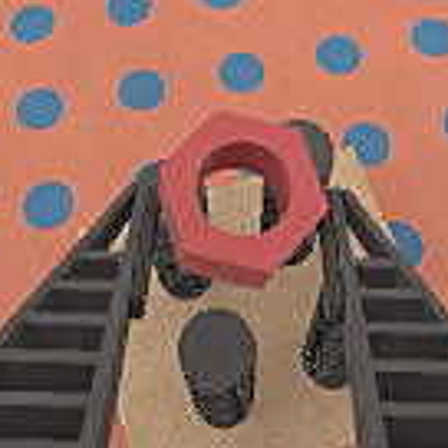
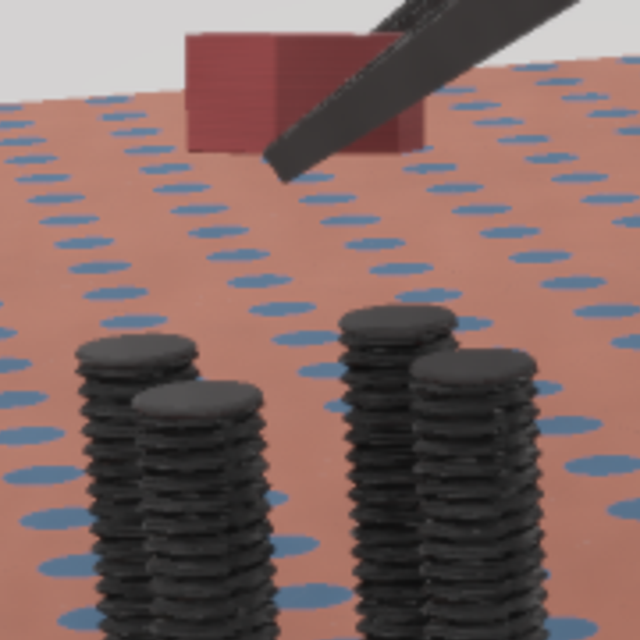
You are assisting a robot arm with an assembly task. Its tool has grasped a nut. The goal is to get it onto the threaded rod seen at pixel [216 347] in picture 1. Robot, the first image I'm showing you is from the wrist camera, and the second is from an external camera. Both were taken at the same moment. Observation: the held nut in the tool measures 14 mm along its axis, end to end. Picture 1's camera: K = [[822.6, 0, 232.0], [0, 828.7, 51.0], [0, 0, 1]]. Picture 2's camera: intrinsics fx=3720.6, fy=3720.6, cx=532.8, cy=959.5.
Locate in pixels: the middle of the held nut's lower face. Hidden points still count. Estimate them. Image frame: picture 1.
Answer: (235, 211)
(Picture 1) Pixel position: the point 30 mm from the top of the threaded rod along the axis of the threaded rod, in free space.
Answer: (211, 309)
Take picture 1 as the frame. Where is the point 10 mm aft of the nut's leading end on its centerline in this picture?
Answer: (241, 194)
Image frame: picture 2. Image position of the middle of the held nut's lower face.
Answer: (307, 151)
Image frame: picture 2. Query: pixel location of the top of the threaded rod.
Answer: (473, 360)
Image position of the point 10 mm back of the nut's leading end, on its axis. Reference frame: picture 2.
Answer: (306, 64)
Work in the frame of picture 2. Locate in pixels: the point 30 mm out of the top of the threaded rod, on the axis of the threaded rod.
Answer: (460, 109)
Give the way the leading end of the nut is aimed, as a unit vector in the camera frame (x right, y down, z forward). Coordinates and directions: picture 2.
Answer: [-0.01, 0.97, 0.25]
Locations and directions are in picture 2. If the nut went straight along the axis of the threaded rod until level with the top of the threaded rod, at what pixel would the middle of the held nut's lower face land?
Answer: (320, 361)
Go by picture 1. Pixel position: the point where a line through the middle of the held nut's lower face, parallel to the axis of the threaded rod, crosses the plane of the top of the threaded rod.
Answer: (236, 254)
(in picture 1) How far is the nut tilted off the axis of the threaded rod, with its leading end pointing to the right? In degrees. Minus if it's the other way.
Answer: -7
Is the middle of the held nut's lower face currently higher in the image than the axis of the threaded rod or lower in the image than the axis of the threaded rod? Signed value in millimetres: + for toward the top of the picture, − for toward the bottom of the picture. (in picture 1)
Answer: 18.5
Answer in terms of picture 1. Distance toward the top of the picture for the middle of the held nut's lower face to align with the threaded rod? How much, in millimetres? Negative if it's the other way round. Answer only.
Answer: -18.5
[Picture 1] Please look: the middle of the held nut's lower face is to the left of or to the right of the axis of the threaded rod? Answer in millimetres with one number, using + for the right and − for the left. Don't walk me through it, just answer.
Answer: 3.9
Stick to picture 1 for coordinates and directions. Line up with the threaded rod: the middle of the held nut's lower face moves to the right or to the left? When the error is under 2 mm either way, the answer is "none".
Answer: left
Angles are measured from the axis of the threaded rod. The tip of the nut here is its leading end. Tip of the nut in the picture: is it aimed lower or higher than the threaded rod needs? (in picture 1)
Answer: higher
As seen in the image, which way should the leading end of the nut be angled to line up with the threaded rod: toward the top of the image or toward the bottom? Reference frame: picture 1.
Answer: bottom
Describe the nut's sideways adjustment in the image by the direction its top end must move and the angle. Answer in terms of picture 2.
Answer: Left, 3°
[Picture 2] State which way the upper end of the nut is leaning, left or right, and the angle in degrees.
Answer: Right, 3 degrees
